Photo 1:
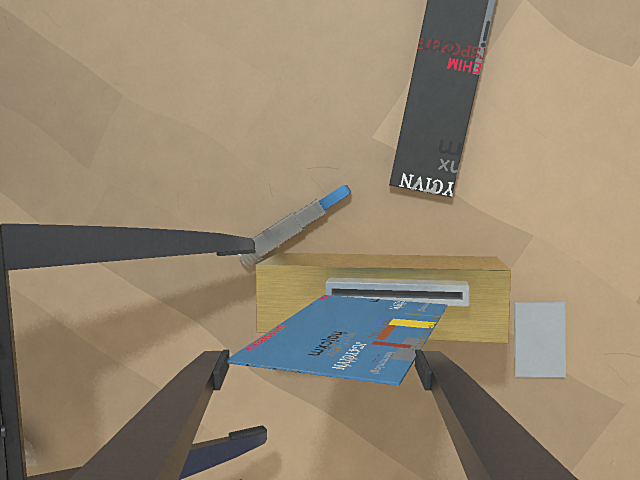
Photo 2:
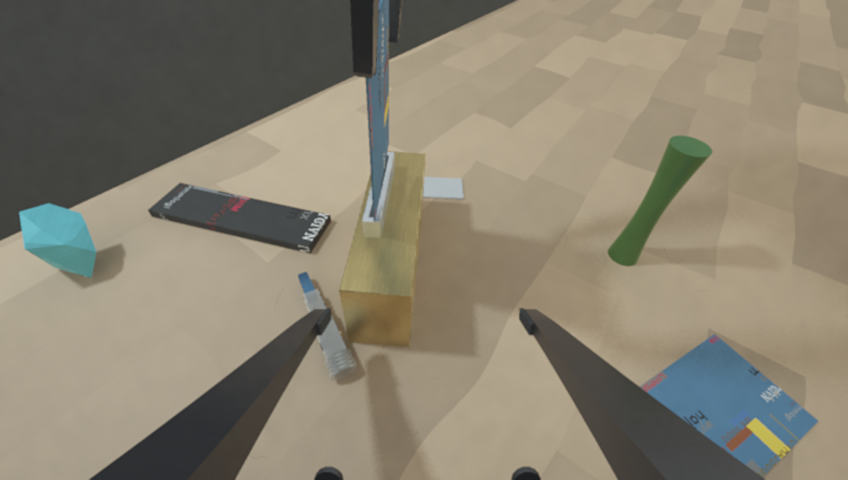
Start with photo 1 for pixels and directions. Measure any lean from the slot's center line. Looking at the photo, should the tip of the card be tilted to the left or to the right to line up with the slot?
To the left.

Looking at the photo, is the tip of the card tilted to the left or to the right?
To the right.

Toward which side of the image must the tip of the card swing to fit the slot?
Left

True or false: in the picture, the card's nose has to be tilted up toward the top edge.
False

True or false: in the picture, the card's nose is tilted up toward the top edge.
True

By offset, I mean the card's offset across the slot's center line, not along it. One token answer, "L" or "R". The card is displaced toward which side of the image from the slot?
L

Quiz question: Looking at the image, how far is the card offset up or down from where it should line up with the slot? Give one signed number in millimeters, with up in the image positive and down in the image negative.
-1.8 mm

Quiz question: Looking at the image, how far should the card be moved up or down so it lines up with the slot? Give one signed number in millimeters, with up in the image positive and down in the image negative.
+1.8 mm
